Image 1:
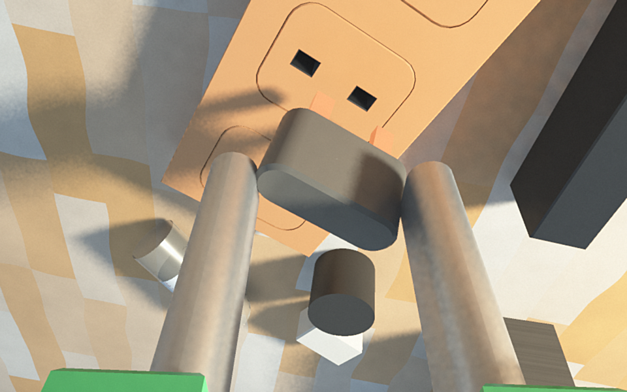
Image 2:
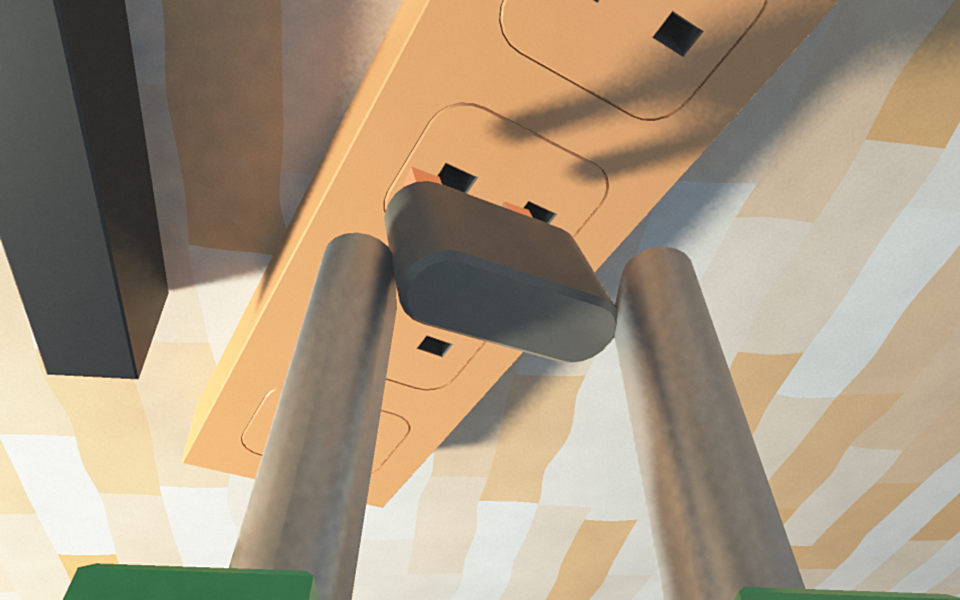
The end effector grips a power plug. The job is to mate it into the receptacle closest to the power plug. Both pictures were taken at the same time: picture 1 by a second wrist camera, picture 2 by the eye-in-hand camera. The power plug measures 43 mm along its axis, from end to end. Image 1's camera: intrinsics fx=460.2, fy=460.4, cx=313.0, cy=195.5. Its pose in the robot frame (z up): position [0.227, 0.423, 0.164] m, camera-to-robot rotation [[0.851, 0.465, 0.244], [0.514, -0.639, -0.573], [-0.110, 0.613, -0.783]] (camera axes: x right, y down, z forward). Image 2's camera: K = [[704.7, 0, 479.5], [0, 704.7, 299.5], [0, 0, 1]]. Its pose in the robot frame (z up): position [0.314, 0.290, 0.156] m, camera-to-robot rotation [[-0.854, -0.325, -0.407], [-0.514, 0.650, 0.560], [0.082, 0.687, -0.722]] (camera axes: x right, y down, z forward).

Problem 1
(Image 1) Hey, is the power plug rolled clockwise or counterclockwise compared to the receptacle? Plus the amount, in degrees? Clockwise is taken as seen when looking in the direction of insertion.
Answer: 2.9° counterclockwise
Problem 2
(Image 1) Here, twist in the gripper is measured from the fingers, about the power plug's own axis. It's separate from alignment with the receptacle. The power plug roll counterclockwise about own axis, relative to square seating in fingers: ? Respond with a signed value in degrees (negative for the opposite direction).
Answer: -24.3
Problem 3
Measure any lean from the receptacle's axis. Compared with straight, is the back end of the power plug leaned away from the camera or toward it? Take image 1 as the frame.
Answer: Away from the camera
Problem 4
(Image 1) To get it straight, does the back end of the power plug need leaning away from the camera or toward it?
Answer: Toward the camera
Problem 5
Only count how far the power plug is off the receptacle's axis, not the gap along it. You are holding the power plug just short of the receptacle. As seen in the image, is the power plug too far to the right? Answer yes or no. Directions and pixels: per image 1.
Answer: Yes
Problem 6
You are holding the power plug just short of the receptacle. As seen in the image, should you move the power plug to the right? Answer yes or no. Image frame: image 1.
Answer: No
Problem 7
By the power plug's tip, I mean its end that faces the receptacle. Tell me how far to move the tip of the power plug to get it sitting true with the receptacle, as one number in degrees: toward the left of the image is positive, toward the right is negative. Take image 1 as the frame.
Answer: 6.5°
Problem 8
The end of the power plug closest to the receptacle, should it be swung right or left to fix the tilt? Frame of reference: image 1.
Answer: It should be swung left.
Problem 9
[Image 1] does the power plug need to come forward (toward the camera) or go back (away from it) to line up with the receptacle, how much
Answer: forward, 6.9 mm
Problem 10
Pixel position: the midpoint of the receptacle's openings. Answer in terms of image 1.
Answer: x=334, y=81
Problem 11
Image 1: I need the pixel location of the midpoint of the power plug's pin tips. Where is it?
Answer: x=353, y=116
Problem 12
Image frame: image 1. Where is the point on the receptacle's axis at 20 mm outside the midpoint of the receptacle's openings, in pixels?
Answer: x=329, y=110
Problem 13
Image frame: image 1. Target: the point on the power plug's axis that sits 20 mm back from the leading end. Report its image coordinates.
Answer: x=342, y=156
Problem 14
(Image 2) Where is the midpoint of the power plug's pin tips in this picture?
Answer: x=467, y=196
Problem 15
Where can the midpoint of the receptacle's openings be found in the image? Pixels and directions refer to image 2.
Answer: x=496, y=198
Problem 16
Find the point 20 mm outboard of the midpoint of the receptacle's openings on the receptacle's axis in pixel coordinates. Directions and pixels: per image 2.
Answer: x=506, y=254
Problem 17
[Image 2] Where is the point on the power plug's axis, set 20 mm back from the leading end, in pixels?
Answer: x=487, y=244
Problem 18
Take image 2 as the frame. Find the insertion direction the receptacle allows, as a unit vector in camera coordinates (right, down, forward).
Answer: [-0.08, -0.69, 0.72]
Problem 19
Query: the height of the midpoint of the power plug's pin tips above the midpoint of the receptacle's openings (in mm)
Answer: 9.0
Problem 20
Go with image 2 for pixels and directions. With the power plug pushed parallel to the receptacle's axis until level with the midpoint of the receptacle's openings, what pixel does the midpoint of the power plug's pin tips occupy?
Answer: x=464, y=172
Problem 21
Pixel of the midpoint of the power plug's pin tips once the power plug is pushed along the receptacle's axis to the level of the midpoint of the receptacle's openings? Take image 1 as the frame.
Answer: x=355, y=103
